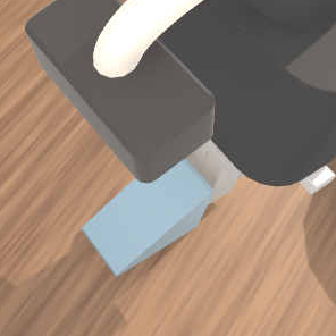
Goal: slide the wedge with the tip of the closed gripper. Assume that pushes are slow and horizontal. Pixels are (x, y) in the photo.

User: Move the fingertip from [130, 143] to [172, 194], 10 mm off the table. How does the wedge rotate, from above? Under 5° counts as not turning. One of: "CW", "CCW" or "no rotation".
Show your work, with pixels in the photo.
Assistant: In the photo, it goes mostly down.
The center of mass is at [154, 209]. Projected to the push's height, it's at [153, 213].
The push's line passes right of the center of mass.
Pushing down, right of the center of mass, turns it clockwise.
Answer: CW
